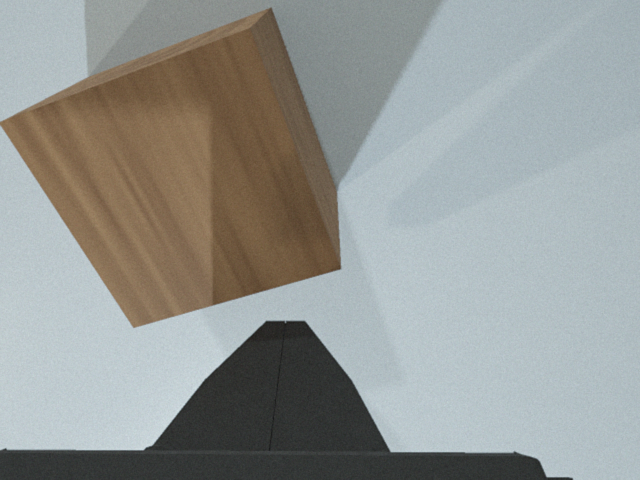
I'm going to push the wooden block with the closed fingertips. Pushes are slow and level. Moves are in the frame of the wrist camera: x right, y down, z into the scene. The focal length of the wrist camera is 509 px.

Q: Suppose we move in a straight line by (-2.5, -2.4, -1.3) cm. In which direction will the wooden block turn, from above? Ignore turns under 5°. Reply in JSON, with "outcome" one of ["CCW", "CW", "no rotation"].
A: {"outcome": "CW"}

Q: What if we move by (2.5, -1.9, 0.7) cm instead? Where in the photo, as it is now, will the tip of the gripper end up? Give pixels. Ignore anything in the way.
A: (374, 258)
